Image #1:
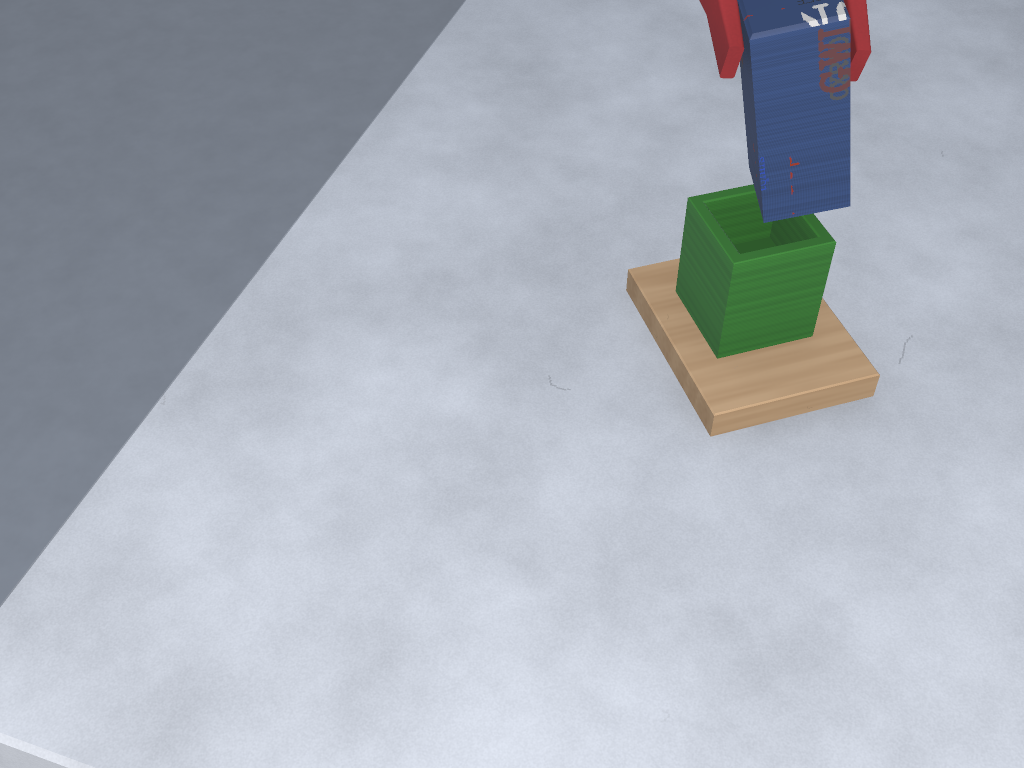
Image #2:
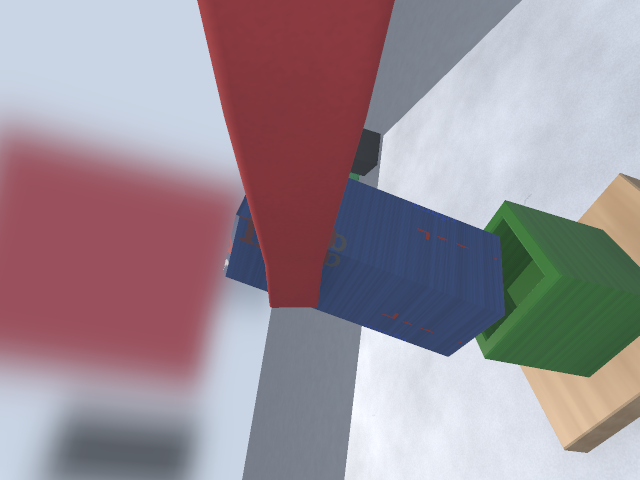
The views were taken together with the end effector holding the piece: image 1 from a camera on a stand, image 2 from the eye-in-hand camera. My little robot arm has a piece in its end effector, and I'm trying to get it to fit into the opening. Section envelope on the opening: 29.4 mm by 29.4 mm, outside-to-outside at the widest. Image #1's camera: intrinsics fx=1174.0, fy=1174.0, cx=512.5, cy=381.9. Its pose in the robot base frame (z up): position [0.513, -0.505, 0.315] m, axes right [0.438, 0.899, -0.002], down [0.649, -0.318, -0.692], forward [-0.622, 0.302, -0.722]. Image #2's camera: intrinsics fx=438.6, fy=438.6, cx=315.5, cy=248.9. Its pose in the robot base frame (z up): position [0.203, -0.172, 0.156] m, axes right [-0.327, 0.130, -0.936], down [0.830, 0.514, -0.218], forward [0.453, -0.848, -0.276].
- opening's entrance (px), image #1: (760, 218)
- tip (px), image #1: (798, 188)
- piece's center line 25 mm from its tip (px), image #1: (795, 132)
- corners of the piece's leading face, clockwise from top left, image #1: (753, 171), (829, 156), (846, 207), (766, 222)
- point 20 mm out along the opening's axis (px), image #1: (769, 171)
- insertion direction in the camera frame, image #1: [0.00, 0.69, 0.72]
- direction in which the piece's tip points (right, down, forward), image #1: [0.22, 0.61, 0.76]
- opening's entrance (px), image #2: (494, 277)
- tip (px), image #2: (476, 298)
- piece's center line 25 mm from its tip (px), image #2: (403, 271)
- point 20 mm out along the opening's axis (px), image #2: (443, 264)
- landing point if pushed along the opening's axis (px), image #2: (506, 305)
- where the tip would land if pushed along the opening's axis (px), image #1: (792, 214)

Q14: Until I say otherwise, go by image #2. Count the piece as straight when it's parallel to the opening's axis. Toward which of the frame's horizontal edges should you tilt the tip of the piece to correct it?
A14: Toward the top edge

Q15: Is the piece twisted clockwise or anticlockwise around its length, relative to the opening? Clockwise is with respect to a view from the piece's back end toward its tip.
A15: clockwise

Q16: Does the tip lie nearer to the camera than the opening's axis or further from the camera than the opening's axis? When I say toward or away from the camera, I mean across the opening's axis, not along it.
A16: nearer

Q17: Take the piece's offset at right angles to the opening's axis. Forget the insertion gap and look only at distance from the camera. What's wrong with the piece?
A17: Too close to the camera.

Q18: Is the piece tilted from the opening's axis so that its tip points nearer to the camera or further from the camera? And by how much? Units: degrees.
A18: nearer, 11 degrees

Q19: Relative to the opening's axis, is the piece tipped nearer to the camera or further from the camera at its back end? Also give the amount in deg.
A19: further, 11 degrees

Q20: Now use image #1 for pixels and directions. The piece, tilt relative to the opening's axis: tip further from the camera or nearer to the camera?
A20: further
